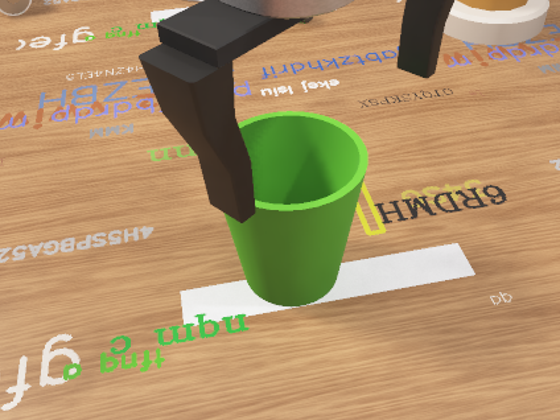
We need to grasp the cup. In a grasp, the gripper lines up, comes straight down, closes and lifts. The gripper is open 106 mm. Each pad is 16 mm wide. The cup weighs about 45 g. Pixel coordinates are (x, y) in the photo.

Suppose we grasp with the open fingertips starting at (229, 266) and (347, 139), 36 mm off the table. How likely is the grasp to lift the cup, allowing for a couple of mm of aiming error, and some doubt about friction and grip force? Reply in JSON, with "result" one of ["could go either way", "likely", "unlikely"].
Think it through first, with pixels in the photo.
Way in: clear.
The fingers overlap it by 37 mm from their tips.
Width at the pads: 62 mm
Once gripped, the pads press on it about 10° from head-on.
Weight: about 45 g
Center of mass: (290, 221), 7 mm horizontally from the middle of where it's gripped
The pads can hold that.
Answer: {"result": "likely"}
